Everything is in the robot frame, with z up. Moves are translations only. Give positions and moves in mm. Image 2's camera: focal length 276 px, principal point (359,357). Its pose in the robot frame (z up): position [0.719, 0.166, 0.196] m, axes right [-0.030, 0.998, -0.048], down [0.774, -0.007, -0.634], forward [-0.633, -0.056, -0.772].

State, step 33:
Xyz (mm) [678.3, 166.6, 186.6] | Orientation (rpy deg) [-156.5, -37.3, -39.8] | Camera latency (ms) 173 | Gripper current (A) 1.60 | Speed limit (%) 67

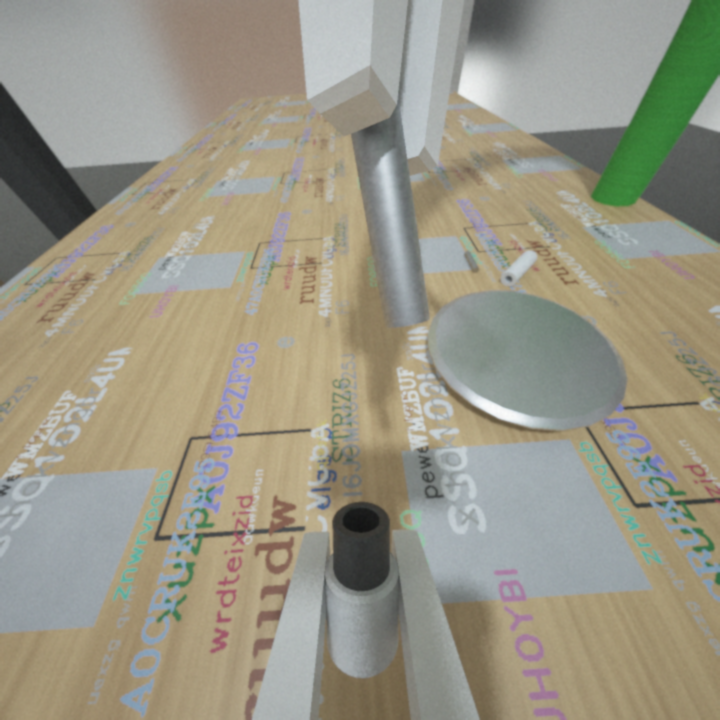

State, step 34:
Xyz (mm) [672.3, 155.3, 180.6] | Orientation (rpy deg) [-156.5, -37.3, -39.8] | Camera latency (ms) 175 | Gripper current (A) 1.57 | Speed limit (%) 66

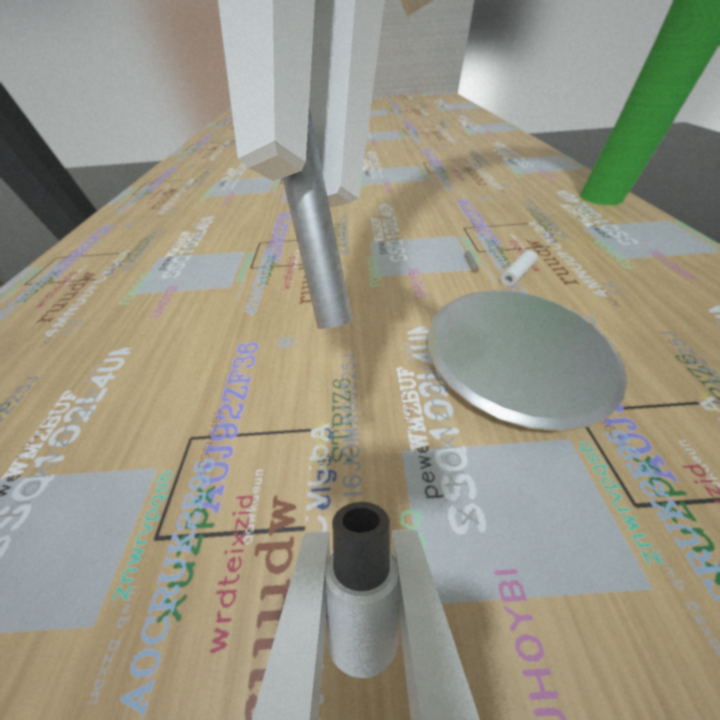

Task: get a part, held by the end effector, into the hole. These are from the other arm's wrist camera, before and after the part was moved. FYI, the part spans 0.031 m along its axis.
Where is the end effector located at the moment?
[672.3, 155.3, 180.6]
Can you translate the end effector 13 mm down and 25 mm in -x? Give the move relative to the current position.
[-25.0, 0.0, -13.0]
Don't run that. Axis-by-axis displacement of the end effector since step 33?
[-6.0, -11.3, -6.0]
